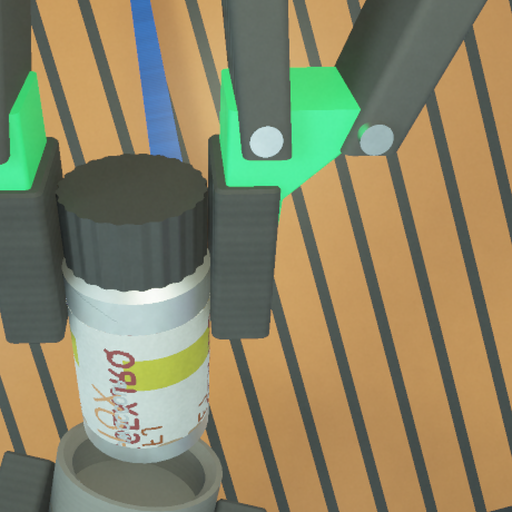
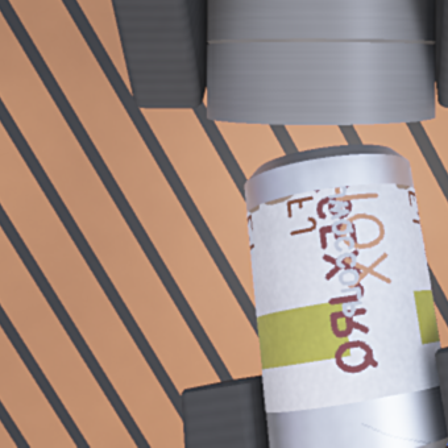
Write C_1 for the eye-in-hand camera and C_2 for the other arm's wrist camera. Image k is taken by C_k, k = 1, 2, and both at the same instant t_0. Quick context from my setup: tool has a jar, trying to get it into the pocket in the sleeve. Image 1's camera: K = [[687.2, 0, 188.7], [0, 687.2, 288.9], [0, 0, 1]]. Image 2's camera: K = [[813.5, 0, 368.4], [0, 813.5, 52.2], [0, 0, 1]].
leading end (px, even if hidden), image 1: [146, 420]
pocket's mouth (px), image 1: [141, 457]
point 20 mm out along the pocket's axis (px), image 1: [157, 370]
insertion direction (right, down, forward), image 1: [-0.18, 0.93, 0.31]
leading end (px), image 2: [326, 163]
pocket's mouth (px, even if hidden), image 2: [322, 116]
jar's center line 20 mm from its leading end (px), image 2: [344, 297]
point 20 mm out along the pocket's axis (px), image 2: [321, 250]
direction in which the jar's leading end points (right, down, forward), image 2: [-0.15, -0.93, 0.33]
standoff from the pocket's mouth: 7.3 mm
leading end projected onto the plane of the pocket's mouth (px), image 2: [326, 115]
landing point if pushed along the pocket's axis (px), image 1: [140, 451]
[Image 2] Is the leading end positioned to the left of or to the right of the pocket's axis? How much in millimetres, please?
right, 0.6 mm
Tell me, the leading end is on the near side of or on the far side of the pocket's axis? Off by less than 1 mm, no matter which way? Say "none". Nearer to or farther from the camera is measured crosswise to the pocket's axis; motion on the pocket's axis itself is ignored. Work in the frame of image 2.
far side
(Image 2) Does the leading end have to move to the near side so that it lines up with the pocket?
yes
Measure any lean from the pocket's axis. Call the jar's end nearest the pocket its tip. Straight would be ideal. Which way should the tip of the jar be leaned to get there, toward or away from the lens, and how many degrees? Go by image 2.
Toward the lens, 19.4°
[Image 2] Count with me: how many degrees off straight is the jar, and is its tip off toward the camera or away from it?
19.4 degrees, away from the camera.
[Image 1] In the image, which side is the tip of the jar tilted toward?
Right
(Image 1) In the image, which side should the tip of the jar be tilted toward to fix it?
Left
